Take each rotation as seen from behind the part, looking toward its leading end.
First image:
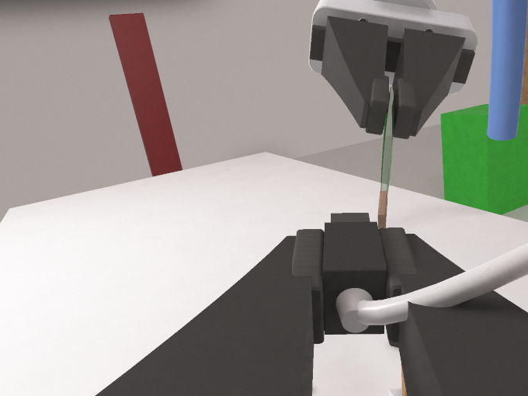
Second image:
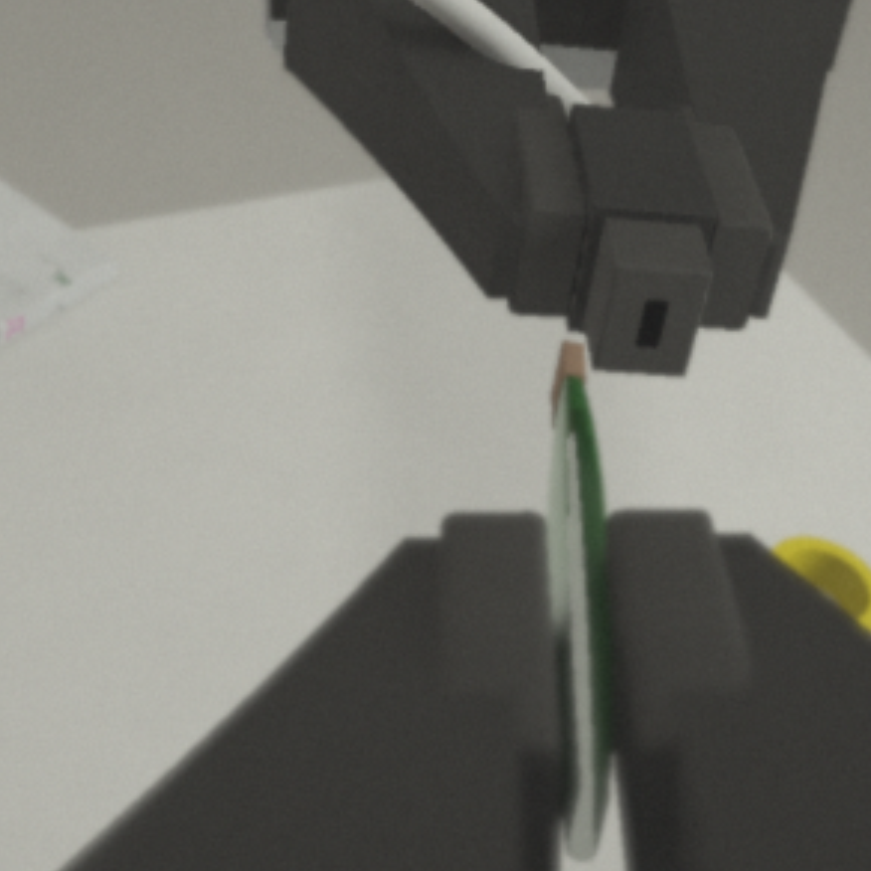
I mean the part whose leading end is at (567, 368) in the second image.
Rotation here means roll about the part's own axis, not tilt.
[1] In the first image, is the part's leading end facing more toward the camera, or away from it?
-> Toward
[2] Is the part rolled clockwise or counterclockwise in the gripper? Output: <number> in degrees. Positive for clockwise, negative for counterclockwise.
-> 12
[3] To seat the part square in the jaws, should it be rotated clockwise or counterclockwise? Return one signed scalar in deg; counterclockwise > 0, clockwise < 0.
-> 12
